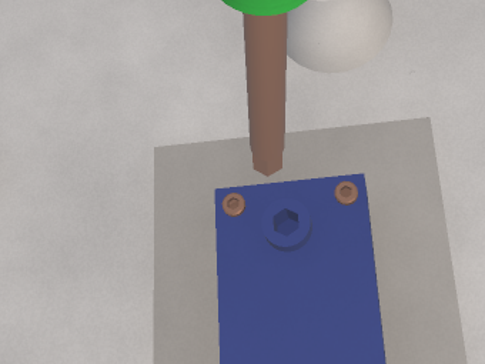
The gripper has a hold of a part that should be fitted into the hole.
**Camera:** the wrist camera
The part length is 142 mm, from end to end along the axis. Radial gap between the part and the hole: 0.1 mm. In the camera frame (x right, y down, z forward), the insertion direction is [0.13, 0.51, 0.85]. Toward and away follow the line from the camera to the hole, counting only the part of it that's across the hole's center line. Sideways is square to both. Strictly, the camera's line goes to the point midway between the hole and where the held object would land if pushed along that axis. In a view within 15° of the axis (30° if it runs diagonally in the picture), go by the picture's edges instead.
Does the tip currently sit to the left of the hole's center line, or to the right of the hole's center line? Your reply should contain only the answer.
right
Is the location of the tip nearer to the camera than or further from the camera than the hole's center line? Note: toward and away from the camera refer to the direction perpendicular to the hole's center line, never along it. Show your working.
Tip at [267, 161], hole at [285, 222]
Gap along the axis ≈ 51.3 mm
Pushed straight in, it lands at [293, 229]
Its miss has a component of 9.5 px nearer to the camera
Scale that way ≈ 3.58 px/mm
Offset = 9.5 / 3.58 = 2.7 mm
Final answer: nearer
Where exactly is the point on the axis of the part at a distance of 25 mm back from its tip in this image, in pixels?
[266, 116]
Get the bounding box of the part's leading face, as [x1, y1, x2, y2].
[255, 148, 280, 174]
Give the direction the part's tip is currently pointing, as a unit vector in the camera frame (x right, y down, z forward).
[0.00, 0.52, 0.86]
